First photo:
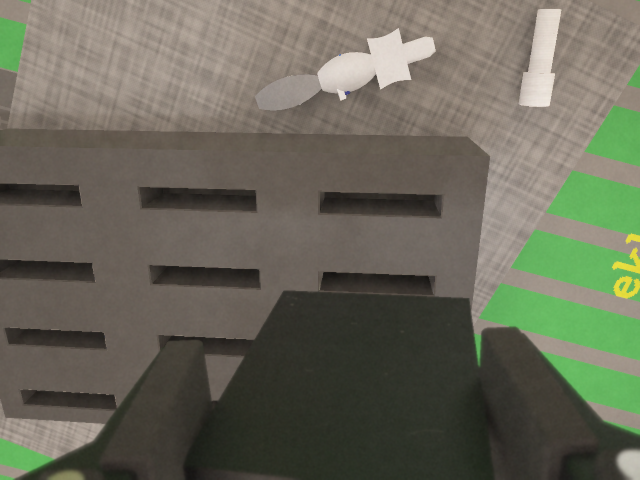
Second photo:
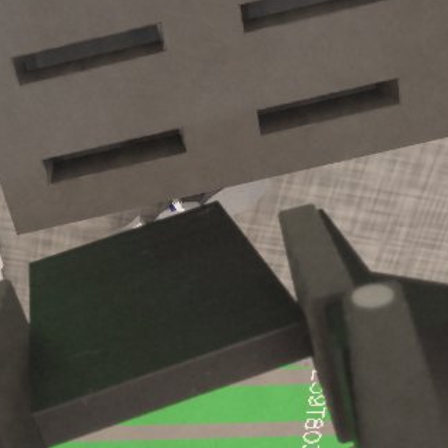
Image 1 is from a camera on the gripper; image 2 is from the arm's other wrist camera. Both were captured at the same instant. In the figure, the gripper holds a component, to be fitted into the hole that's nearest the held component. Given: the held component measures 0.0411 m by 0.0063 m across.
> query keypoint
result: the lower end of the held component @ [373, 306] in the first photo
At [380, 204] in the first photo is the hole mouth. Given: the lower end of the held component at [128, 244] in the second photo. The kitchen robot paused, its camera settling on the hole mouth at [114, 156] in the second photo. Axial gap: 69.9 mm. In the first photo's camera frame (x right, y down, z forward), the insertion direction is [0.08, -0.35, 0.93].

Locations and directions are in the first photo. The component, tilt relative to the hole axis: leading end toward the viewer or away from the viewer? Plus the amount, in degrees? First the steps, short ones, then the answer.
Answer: Leading end at [373, 306]
30 mm back along its center line: [354, 391]
If it were straight, that would be at [374, 389]
The difference has a component of 1.9 px away from the viewer
At about 4.94 px/mm, that's 1.9 / 4.94 = 0.4 mm
Its rear end leans asin(0.4 / 30) = 1° that way, so its leading end points toward the viewer
Final answer: 1° toward
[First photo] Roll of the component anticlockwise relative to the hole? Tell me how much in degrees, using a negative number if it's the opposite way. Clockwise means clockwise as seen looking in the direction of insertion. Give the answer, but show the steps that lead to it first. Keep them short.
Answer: Across its leading end, its midline runs from [285, 301] to [468, 310]
Matched to the hole, that would run from [284, 297] to [468, 315]
So it's rolled about 3° anticlockwise
Final answer: +3
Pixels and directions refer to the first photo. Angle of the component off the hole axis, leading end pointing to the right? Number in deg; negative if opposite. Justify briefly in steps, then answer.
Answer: Leading end at [373, 306]
30 mm back along its center line: [354, 391]
If it were straight, that would be at [374, 389]
The difference has a component of 20.5 px to the left
At about 5.93 px/mm, that's 20.5 / 5.93 = 3.5 mm
Its rear end leans asin(3.5 / 30) = 7° that way, so its leading end points to the right
Final answer: +7
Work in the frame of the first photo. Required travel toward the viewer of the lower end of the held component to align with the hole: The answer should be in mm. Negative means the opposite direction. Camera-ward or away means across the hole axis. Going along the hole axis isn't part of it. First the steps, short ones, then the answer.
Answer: The first photo: leading end at [373, 306], hole at [380, 204]
The second photo: leading end at [128, 244], hole at [114, 156]
Let g be the gap along the axis, d the offset away from the first photo's camera, and s the offset to the right in the first photo
s ≈ -3.1 mm
In the first photo it looks 22.5 mm out along the axis: 0.28 g + 0.96 d + 0.03 s = 22.5
In the second photo it looks 18.2 mm out along the axis: 0.31 g - 0.91 d + 0.27 s = 18.2
Solving: g = 70.3 mm, d = 3.0 mm
Final answer: +3.0
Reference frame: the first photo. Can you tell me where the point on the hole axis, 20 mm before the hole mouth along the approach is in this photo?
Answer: [381, 222]
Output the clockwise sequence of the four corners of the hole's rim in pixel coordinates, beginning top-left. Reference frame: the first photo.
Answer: [319, 192], [442, 195], [440, 217], [319, 213]
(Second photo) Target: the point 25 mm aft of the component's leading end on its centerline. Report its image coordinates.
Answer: [147, 297]
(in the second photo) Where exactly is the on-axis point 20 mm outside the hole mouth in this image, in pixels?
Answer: [115, 179]
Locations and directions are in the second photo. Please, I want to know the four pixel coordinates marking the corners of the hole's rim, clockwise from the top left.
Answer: [42, 160], [181, 128], [186, 153], [49, 184]
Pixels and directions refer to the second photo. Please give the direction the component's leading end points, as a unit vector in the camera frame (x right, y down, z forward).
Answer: [-0.18, -0.37, 0.91]
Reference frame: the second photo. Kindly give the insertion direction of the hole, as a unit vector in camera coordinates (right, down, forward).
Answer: [-0.07, -0.42, 0.90]
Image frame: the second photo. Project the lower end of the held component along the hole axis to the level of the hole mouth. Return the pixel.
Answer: [121, 144]
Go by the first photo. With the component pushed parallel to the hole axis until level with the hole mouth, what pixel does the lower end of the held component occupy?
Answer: [371, 212]
